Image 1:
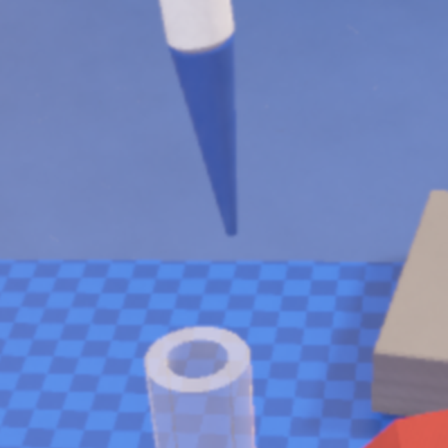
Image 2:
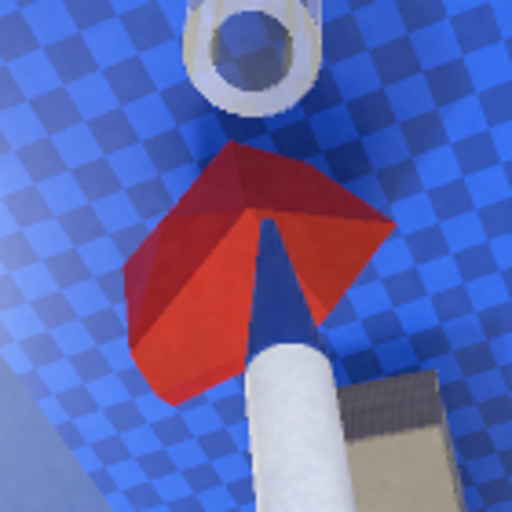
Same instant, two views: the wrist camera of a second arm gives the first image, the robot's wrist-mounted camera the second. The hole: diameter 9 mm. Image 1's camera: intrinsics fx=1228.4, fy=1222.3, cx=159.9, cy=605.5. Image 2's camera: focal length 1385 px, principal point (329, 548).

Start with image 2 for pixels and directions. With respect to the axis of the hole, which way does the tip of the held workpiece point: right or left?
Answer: Left
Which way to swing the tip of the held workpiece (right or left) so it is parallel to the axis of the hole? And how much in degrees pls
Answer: Right, 5°
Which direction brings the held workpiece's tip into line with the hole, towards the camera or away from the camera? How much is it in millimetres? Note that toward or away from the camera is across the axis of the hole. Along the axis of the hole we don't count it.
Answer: Towards, 13.7 mm
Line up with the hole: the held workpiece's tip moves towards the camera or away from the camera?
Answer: Towards
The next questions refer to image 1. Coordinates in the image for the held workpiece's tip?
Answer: (232, 233)
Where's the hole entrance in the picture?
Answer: (197, 358)
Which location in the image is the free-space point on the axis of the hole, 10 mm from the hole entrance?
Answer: (191, 298)
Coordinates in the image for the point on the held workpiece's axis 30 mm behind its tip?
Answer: (197, 15)
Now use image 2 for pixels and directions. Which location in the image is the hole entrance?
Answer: (252, 52)
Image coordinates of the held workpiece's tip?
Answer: (268, 224)
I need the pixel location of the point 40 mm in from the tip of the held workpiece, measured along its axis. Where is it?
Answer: (300, 464)
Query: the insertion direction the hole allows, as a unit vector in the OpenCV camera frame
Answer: [-0.01, -0.70, 0.71]
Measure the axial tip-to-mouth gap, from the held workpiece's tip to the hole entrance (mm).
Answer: 11.7 mm
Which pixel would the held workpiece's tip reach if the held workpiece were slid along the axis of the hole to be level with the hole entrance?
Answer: (270, 169)
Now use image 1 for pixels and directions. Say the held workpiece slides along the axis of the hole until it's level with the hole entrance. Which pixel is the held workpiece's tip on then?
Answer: (236, 302)
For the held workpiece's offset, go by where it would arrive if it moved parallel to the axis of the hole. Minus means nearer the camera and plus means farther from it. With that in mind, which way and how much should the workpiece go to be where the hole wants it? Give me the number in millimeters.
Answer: -12.5 mm
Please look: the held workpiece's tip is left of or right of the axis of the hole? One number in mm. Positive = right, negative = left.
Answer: 6.3
